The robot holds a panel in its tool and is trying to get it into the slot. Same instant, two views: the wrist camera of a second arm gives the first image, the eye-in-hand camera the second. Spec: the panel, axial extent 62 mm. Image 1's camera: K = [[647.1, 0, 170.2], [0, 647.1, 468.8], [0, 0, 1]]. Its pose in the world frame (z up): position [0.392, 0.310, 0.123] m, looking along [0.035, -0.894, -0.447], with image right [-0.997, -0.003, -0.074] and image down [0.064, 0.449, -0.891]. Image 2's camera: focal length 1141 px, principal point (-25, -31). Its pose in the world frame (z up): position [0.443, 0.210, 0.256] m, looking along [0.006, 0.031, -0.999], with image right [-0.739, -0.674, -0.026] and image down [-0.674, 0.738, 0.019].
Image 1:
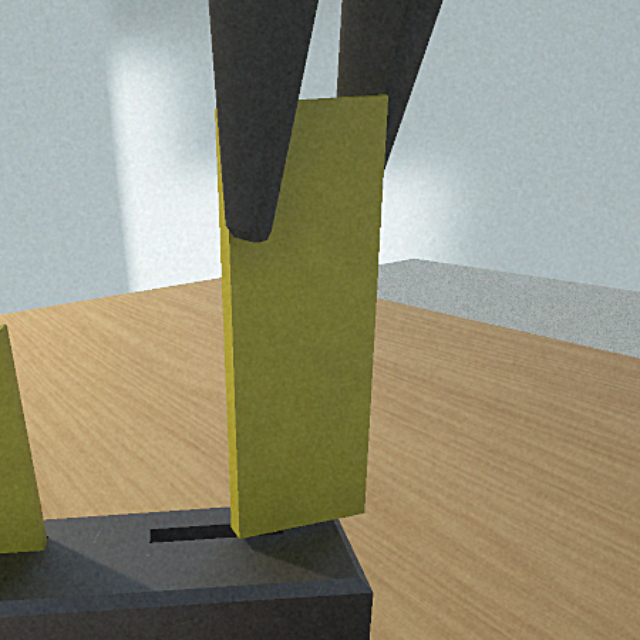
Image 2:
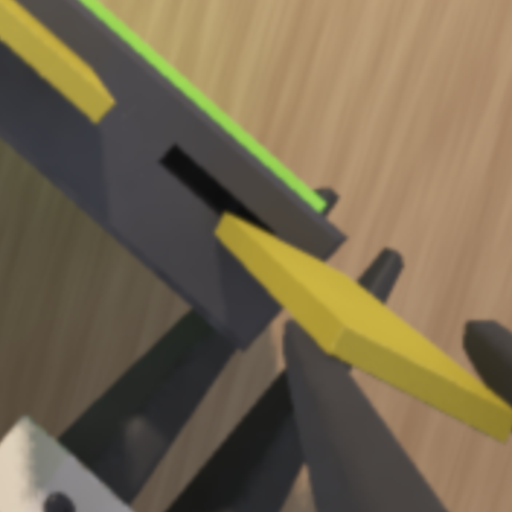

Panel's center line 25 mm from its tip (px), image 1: (299, 377)
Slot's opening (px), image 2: (217, 197)
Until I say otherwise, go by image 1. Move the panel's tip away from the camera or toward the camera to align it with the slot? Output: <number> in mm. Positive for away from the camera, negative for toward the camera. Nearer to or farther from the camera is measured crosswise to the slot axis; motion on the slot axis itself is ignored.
-2
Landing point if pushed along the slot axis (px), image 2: (278, 251)
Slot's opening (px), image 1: (217, 531)
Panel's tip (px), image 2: (279, 253)
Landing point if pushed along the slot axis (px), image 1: (298, 525)
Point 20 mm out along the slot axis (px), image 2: (241, 226)
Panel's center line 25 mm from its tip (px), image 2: (325, 294)
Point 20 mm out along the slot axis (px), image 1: (212, 422)
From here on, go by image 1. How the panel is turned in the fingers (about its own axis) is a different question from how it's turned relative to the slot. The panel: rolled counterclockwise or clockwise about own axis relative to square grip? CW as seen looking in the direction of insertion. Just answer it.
Clockwise
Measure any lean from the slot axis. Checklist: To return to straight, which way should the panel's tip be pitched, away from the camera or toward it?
The tip should be pitched 2° away from the camera.
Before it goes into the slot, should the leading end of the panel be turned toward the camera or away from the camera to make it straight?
away
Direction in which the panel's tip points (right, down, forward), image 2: [0.00, 0.01, 1.00]
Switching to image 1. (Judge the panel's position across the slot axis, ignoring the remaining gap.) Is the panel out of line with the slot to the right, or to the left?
right
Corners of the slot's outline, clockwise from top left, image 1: (150, 529), (283, 520), (287, 533), (149, 543)
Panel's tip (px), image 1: (298, 521)
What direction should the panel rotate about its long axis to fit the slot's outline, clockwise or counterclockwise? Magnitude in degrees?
Clockwise, 14 degrees
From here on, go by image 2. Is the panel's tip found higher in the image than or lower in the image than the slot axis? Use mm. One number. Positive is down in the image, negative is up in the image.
9
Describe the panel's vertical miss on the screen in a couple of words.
Too far down
